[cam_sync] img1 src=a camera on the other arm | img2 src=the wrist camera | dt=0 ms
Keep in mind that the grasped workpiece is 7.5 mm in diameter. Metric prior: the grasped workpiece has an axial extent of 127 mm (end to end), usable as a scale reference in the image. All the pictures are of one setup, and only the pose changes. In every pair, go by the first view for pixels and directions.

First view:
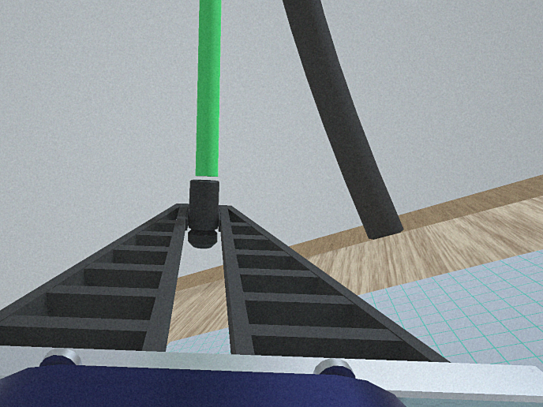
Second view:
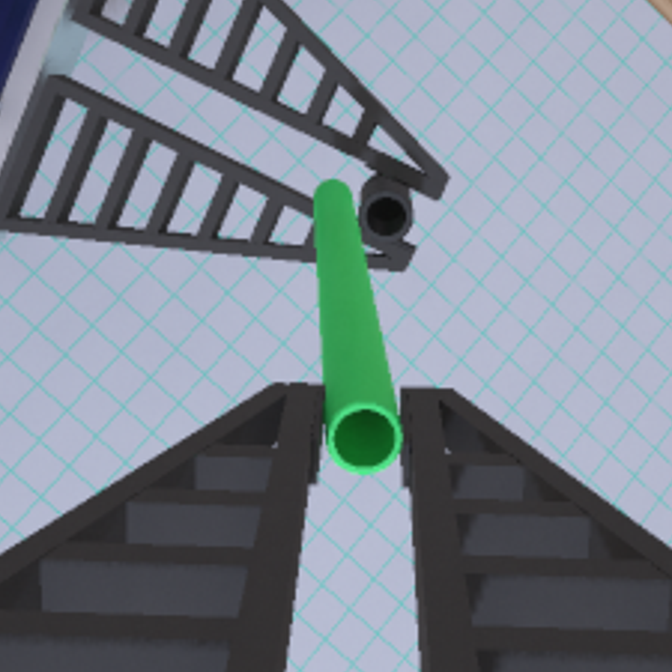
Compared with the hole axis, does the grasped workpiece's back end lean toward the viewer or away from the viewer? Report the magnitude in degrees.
away, 3 degrees
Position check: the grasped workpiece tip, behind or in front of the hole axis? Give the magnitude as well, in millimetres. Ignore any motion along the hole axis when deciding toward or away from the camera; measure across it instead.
in front, 11.0 mm
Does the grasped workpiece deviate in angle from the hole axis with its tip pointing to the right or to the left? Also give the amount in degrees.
right, 1 degree
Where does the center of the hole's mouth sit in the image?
(204, 180)
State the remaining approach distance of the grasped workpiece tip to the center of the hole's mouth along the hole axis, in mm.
1.9 mm

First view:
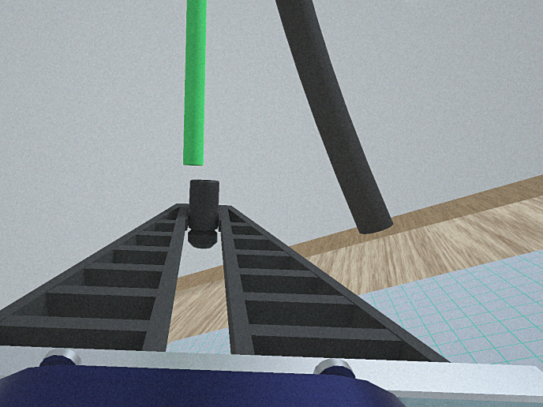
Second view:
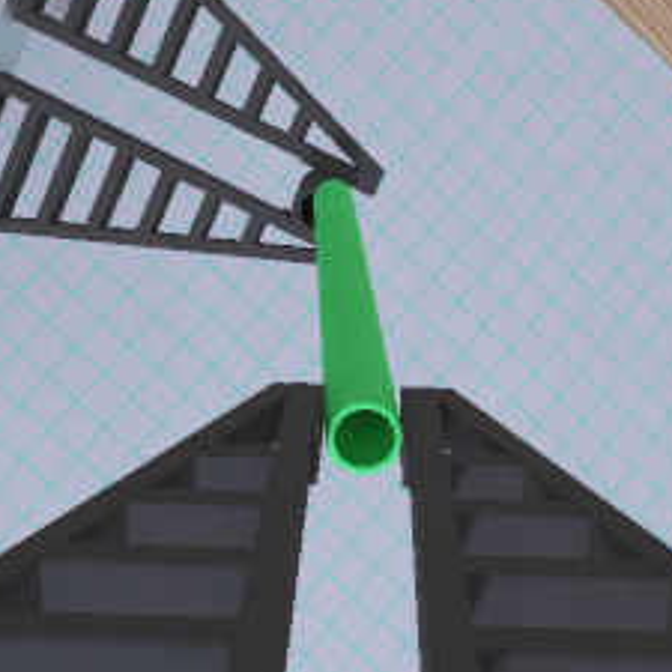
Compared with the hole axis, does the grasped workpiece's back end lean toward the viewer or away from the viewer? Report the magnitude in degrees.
away, 3 degrees
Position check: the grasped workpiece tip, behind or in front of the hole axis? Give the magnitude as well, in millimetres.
behind, 1.5 mm
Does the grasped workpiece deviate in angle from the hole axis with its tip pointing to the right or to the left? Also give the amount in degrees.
right, 1 degree
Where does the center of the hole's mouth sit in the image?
(204, 180)
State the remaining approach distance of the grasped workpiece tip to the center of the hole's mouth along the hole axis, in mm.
5.4 mm

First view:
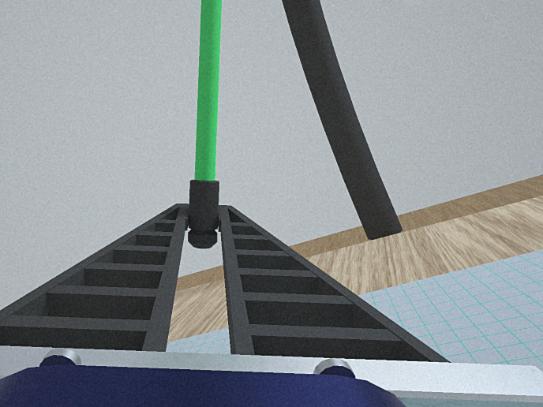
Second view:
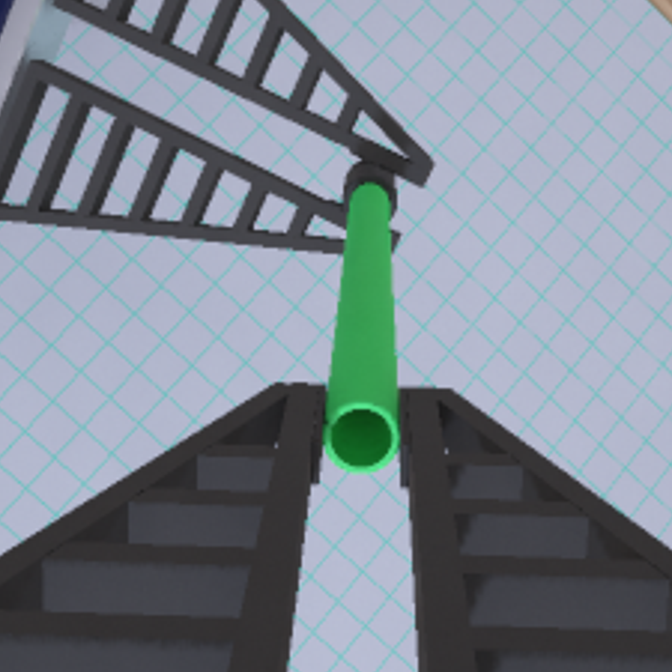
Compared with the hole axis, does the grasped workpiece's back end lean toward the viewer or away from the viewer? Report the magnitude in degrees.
0 degrees
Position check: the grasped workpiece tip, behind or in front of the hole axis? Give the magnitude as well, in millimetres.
0.0 mm
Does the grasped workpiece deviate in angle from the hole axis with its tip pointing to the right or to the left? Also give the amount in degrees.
0 degrees
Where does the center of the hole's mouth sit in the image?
(204, 180)
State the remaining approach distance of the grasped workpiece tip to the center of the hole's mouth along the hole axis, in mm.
0.2 mm

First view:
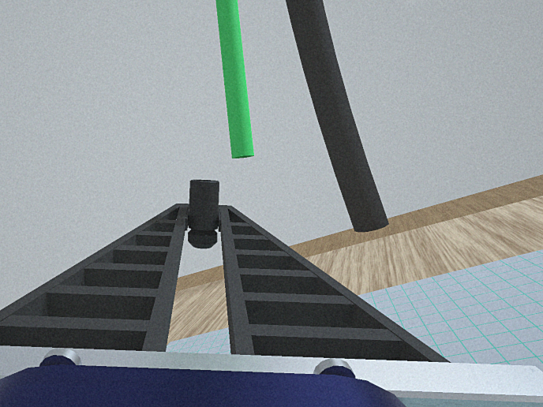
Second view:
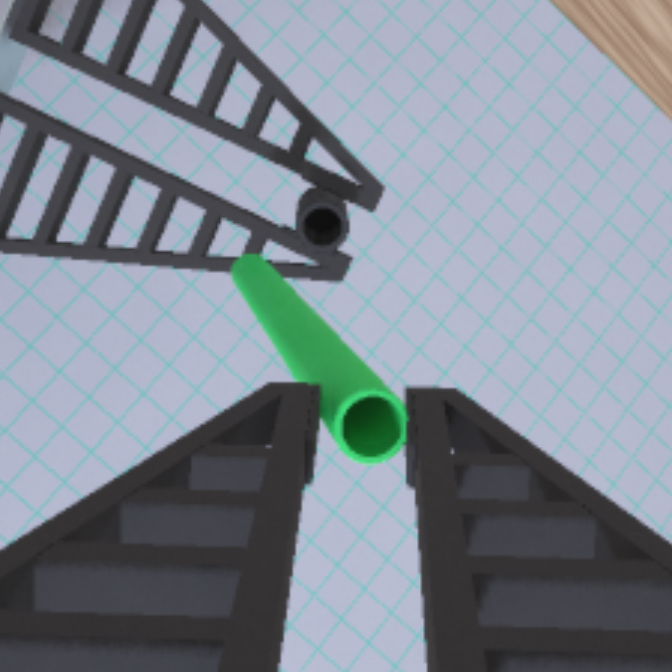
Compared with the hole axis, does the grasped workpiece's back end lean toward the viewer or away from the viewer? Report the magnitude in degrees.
away, 5 degrees
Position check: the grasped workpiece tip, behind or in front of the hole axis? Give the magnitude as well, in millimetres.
in front, 9.0 mm
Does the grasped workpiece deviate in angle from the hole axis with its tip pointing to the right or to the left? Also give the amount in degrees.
right, 8 degrees
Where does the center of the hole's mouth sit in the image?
(204, 180)
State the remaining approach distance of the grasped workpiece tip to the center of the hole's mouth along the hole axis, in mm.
8.8 mm
